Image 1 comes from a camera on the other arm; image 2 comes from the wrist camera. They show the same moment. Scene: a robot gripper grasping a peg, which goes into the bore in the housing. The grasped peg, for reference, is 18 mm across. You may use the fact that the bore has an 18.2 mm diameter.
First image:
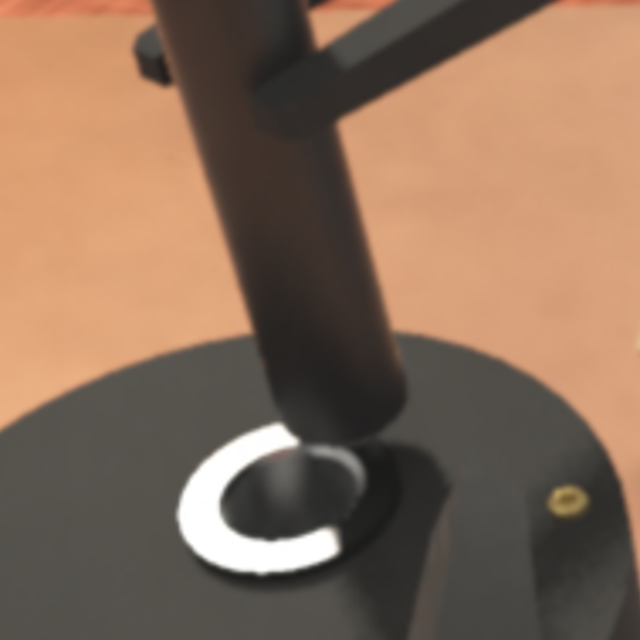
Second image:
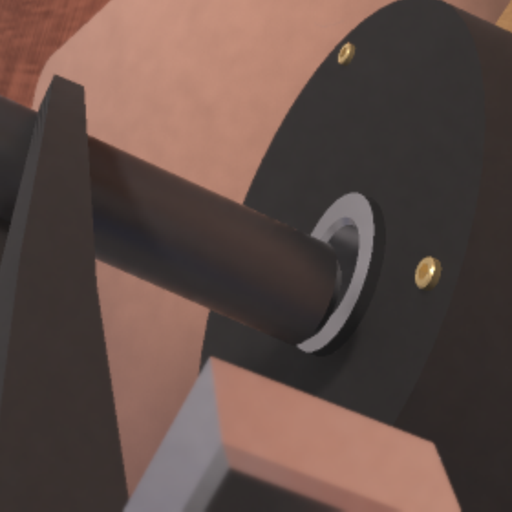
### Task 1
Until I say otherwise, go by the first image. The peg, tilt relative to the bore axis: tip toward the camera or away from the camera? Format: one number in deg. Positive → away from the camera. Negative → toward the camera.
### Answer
-1
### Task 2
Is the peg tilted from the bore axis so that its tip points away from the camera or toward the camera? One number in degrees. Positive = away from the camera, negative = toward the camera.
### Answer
-1
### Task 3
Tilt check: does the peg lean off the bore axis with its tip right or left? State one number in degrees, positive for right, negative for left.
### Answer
1
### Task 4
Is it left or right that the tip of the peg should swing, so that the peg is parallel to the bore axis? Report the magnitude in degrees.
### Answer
left, 1°
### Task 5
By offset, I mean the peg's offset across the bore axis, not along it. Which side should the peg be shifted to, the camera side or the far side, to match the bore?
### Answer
The camera side, 6.5 mm.
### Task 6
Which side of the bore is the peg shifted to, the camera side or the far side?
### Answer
The far side, 6.5 mm.
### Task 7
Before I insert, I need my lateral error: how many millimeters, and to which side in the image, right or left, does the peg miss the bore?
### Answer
10.1 mm, right
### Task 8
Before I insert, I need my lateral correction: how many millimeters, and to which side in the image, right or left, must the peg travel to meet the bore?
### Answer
10.1 mm, left
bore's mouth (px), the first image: (290, 491)
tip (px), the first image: (347, 415)
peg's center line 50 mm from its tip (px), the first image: (255, 97)
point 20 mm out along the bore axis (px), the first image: (255, 375)
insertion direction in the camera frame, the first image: [0.14, 0.79, 0.59]
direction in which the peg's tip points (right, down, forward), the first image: [0.17, 0.80, 0.58]
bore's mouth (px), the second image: (329, 270)
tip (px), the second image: (318, 297)
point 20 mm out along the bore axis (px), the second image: (231, 229)
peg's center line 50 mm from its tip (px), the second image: (53, 179)
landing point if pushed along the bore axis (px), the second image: (343, 308)
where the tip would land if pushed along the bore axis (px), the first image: (354, 442)
